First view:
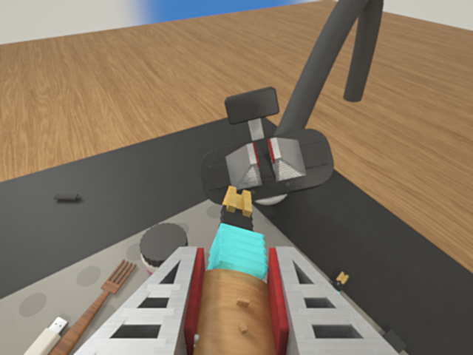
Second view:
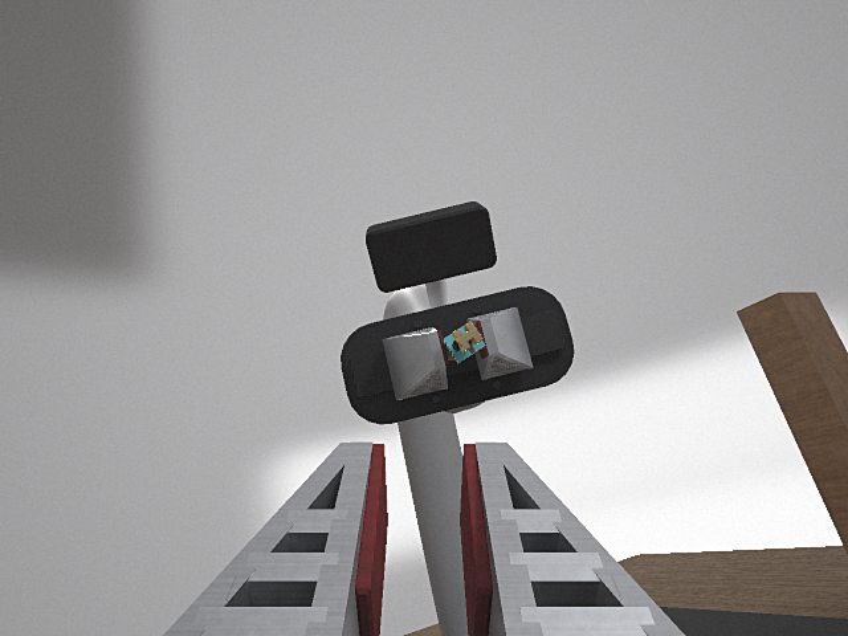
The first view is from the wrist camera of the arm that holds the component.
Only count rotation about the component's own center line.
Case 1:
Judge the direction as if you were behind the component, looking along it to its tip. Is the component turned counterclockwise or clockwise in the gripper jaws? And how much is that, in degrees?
19.1° clockwise
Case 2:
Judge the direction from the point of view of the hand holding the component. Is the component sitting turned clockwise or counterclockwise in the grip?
Clockwise
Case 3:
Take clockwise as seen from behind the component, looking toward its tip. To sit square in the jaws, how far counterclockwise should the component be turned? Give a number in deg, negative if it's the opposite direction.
19.1
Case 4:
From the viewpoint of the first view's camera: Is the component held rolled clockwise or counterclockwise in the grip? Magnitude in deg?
19.1° clockwise
